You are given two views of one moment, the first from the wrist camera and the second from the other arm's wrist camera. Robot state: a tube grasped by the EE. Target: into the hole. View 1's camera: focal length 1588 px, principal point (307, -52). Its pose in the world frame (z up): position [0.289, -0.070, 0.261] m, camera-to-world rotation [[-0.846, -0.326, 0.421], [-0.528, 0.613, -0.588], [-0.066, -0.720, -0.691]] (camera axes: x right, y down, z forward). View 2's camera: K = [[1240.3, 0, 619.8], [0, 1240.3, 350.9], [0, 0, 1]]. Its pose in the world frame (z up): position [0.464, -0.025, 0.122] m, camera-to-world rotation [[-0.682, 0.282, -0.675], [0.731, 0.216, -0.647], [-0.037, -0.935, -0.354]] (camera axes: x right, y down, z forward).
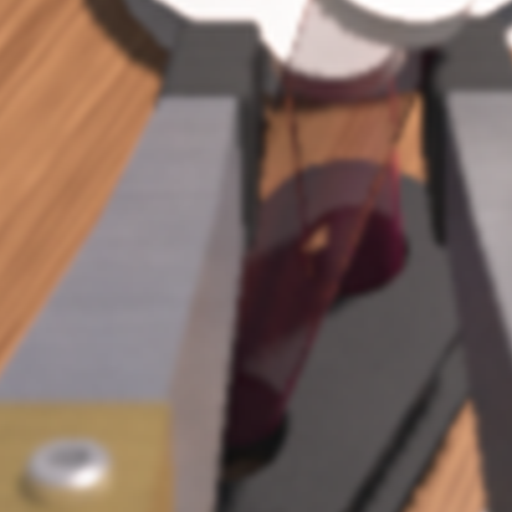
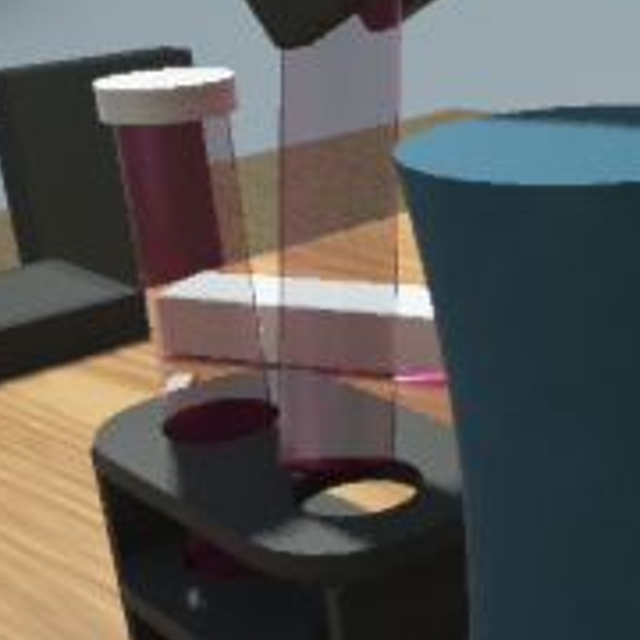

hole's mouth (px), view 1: (229, 425)
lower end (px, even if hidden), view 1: (232, 398)
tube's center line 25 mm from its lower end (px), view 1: (265, 309)
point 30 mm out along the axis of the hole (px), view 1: (207, 314)
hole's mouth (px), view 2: (357, 485)
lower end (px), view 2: (337, 465)
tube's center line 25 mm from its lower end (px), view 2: (338, 288)
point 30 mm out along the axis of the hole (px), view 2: (332, 282)
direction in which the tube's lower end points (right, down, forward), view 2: [-0.03, 1.00, 0.08]
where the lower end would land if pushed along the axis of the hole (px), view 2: (339, 482)
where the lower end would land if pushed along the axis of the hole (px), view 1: (233, 407)
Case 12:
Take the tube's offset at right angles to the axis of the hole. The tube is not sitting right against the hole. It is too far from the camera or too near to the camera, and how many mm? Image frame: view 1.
Too far from the camera, by 2.8 mm.
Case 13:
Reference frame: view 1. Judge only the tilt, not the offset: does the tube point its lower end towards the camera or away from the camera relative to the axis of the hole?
away
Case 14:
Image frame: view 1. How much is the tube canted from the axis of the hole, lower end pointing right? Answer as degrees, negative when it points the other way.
-16
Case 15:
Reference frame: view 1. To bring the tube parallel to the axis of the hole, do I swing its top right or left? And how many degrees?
16 degrees left
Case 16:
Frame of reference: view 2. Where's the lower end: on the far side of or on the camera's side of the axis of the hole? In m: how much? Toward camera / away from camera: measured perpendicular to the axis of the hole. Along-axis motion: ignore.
0.0018 m to the far side
